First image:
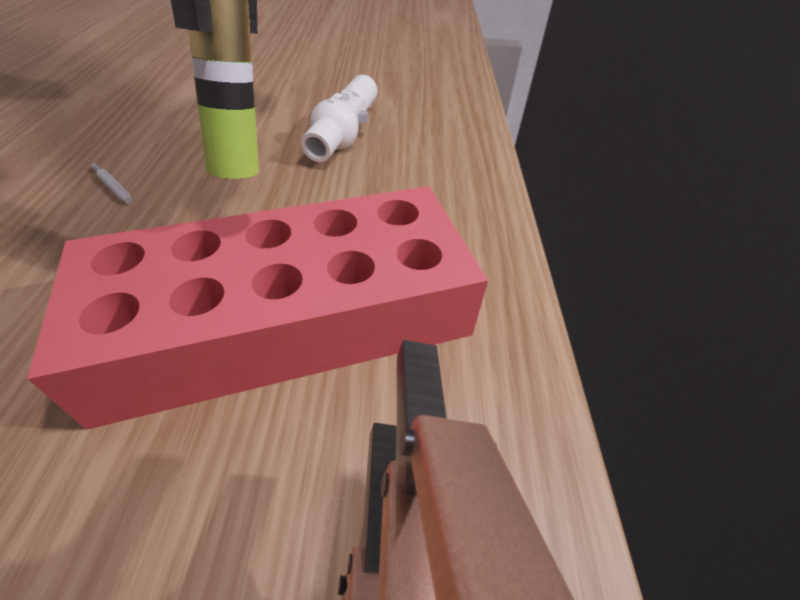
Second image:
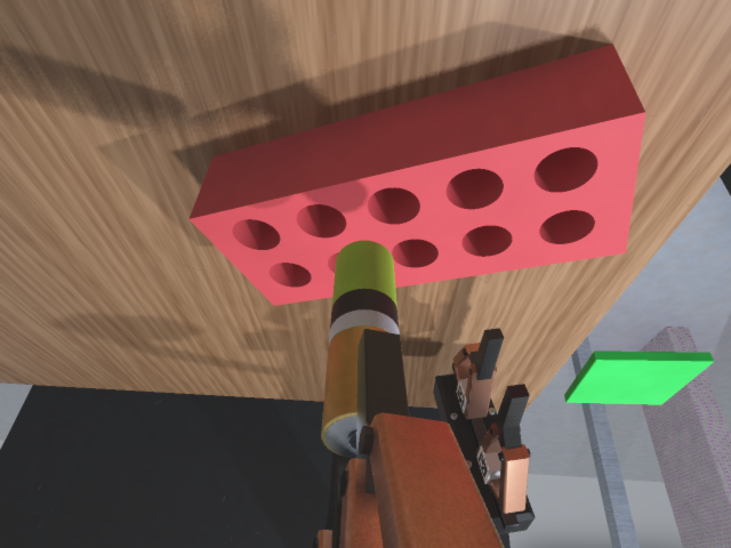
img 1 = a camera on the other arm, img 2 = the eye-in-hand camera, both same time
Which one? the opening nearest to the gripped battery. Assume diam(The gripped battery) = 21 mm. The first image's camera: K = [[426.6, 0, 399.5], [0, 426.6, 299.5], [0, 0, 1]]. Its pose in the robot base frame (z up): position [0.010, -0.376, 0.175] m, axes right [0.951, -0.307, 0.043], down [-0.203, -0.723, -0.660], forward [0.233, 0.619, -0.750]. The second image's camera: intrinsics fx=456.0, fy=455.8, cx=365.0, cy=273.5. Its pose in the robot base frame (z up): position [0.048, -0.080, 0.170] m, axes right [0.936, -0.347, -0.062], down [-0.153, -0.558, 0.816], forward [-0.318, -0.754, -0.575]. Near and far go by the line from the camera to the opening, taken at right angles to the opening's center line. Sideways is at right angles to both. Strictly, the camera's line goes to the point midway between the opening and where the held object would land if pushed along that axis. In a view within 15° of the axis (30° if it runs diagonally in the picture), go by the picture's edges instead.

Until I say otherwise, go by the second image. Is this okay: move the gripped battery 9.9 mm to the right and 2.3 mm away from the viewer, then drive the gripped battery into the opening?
Not yet. Swing the gripped battery's back end 3.3 degrees to the left and 16.2 degrees away from the viewer, pivoting on its tip. Then make that move, and guide it straight in.
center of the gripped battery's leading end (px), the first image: (233, 171)
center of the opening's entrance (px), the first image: (268, 233)
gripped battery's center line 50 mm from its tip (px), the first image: (219, 33)
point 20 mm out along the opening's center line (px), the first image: (260, 198)
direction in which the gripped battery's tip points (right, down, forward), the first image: [-0.11, 0.84, 0.53]
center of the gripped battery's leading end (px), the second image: (364, 263)
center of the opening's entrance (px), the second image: (393, 206)
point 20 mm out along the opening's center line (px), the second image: (392, 245)
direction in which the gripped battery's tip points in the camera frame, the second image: [0.00, -0.62, 0.78]
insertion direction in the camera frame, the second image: [0.06, -0.82, 0.58]
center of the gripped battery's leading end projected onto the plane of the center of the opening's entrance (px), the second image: (369, 201)
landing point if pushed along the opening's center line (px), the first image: (249, 228)

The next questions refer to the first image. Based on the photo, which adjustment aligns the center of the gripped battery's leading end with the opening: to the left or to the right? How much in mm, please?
right, 8.1 mm

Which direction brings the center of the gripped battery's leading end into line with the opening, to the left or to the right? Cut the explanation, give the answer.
right
